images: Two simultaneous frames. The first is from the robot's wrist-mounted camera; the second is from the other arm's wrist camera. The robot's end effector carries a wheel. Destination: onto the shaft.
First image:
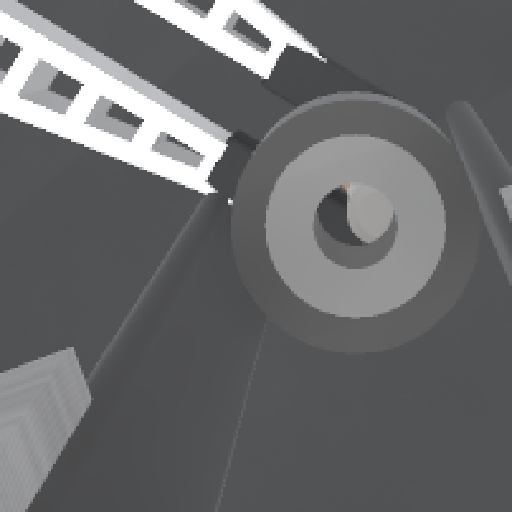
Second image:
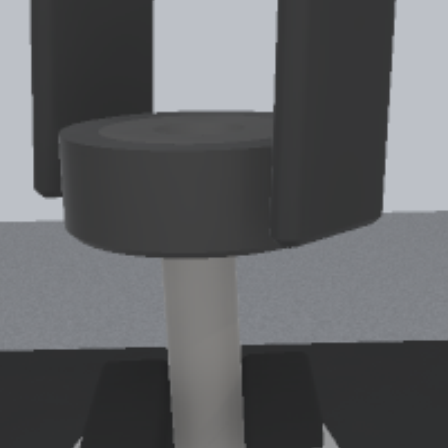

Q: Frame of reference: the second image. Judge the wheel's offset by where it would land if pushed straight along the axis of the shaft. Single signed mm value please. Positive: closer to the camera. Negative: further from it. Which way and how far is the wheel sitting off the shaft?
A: 3.3

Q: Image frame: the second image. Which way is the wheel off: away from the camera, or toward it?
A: toward
